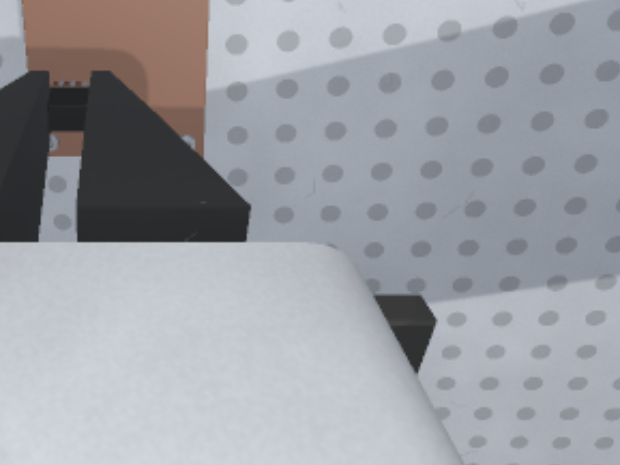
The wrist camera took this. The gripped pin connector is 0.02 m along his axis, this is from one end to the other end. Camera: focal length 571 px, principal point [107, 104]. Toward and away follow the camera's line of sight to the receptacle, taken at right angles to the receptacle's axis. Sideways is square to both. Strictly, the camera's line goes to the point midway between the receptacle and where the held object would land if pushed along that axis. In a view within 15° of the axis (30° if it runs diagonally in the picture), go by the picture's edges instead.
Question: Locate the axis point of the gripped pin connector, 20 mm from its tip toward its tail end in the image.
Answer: [69, 119]
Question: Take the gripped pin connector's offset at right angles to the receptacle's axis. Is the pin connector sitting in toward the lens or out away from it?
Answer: in
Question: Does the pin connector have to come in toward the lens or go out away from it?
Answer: out
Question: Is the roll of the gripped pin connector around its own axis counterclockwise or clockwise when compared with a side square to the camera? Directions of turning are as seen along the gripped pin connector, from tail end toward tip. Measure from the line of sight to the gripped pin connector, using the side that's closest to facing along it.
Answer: Counterclockwise
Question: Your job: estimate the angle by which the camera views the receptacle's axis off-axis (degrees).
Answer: 22°
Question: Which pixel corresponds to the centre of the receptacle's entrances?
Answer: [67, 89]
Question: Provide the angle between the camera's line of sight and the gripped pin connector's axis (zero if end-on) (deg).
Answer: 26°
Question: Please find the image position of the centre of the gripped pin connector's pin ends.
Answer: [73, 87]
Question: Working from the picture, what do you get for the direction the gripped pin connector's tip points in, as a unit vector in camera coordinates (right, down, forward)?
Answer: [0.00, -0.46, 0.89]
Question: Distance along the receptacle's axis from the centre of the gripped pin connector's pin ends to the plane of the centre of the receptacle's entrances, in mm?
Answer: 4.3 mm
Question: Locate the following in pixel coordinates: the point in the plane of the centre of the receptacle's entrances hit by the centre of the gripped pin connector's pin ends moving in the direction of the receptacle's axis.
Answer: [75, 82]
